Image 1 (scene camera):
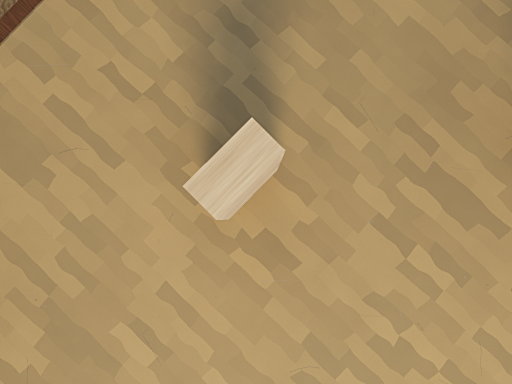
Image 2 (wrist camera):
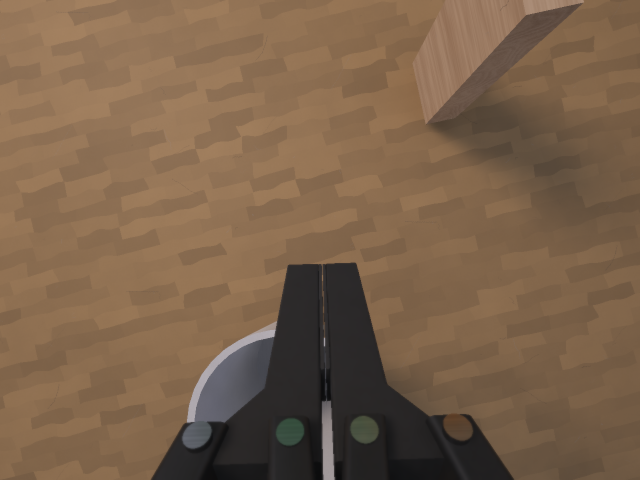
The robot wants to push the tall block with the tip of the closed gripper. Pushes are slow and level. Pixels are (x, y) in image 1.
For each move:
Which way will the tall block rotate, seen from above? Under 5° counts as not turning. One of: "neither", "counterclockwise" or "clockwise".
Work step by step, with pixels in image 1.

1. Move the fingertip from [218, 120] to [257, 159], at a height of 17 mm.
Center of mass: [238, 177]
Looking along the push, its line passes 16 mm left of the center of mass.
Pushing on the left turns it clockwise.
Answer: clockwise
